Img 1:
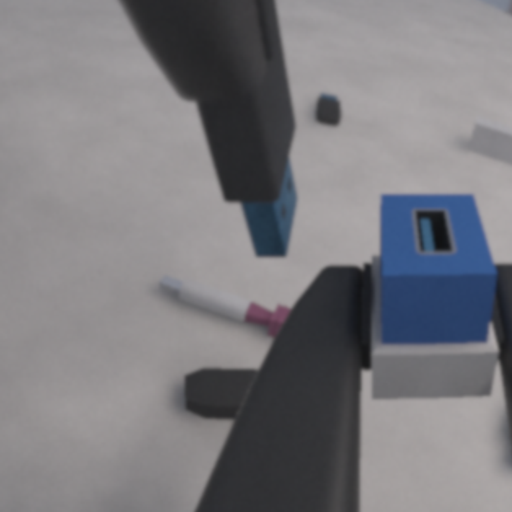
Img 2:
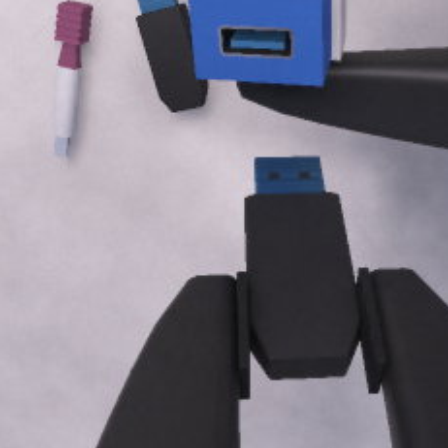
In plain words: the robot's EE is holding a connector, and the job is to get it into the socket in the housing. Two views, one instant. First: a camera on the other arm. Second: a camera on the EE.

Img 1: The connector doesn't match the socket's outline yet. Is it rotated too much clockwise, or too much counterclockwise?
It's rotated too much clockwise.
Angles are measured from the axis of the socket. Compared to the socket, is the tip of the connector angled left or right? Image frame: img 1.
Right.
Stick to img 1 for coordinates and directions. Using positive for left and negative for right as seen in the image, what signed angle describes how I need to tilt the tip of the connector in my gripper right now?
4.2°
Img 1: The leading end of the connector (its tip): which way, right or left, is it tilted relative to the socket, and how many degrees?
Right, 4.2°
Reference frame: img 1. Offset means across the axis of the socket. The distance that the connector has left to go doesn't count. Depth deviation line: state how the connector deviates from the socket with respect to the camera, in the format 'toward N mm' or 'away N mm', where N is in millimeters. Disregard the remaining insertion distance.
toward 4.9 mm
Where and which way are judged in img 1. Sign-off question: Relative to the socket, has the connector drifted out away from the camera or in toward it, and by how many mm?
In toward the camera, 4.9 mm
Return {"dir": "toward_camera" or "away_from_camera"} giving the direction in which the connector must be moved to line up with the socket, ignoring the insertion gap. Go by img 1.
{"dir": "away_from_camera"}
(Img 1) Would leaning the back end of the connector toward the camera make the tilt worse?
Yes
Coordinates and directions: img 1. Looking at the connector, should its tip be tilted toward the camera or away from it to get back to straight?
toward
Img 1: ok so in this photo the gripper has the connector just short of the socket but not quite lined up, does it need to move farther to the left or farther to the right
farther to the right
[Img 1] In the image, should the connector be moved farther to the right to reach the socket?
Yes
